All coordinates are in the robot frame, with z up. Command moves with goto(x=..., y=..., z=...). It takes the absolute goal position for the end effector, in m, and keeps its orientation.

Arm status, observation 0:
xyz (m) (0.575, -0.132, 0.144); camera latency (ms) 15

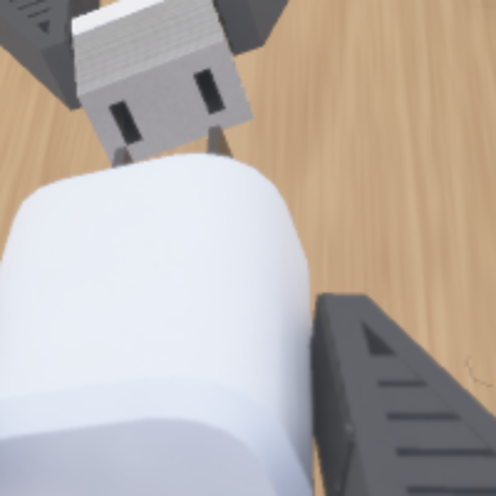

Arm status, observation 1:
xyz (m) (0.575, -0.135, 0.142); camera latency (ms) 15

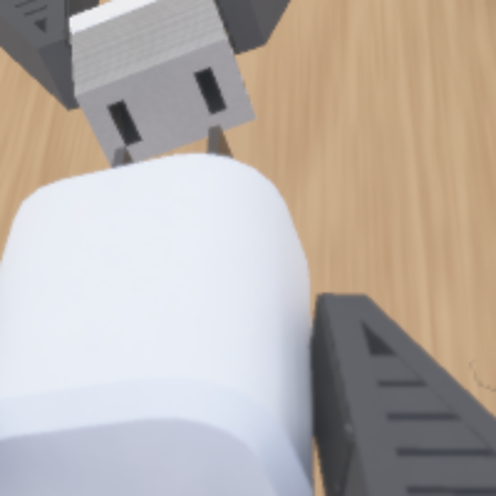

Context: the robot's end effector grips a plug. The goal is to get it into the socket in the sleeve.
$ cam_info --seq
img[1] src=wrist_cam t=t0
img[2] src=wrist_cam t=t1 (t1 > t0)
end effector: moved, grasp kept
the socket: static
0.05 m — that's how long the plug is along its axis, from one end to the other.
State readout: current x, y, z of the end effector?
(0.575, -0.135, 0.142)

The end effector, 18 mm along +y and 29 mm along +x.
goto(x=0.604, y=-0.117, z=0.142)
